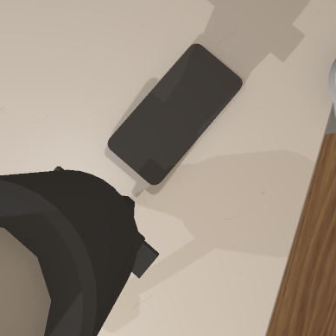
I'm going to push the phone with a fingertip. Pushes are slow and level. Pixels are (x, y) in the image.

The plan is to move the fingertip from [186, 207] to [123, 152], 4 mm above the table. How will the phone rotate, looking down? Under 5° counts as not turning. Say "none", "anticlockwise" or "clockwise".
clockwise
